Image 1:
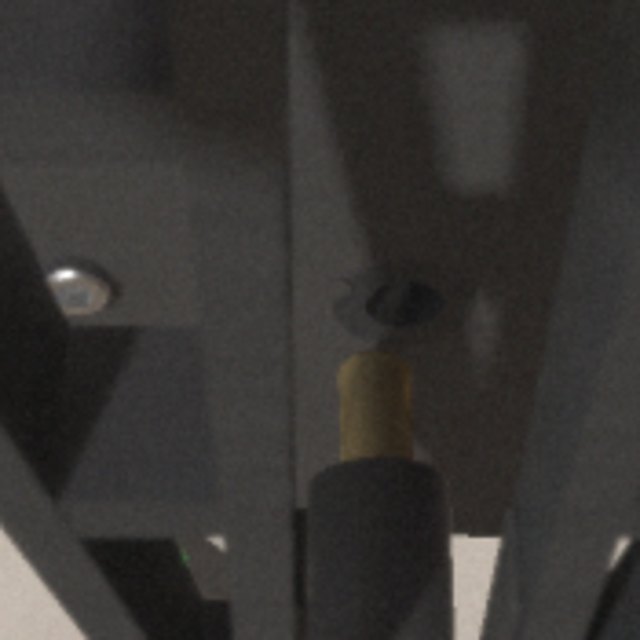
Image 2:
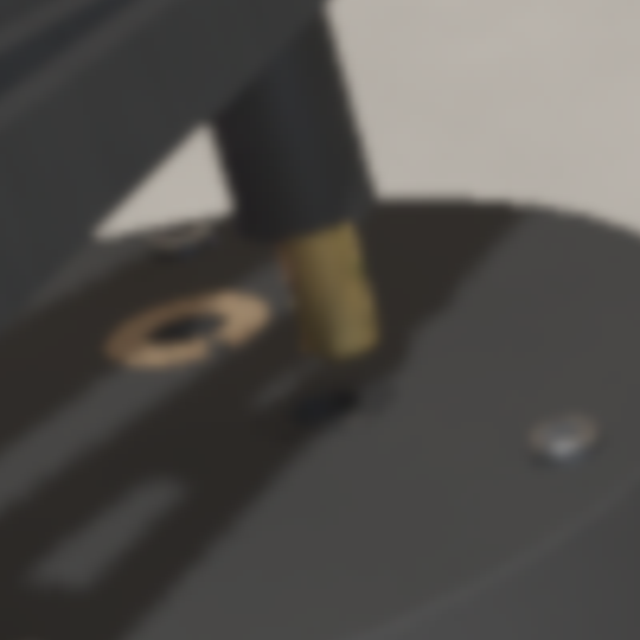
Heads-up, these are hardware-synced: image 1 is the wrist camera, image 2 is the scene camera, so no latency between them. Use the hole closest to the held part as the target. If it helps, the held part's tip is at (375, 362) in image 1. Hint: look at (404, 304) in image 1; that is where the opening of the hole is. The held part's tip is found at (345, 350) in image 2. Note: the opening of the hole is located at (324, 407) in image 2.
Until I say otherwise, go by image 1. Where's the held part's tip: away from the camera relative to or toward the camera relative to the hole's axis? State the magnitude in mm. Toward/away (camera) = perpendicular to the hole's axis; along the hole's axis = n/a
Away, 1.3 mm
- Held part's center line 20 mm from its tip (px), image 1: (380, 604)
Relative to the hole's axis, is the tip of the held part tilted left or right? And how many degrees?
0°
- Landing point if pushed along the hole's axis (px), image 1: (374, 315)
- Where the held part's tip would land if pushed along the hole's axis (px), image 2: (359, 401)
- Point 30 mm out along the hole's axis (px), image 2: (217, 25)
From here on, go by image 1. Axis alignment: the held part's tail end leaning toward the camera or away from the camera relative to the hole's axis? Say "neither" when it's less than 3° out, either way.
neither
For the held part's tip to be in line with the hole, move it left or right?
Right
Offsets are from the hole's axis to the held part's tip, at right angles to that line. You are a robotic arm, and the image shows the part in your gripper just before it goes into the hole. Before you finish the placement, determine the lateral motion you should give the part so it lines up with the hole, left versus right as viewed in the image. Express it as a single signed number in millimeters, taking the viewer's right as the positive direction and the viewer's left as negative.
+2.3 mm
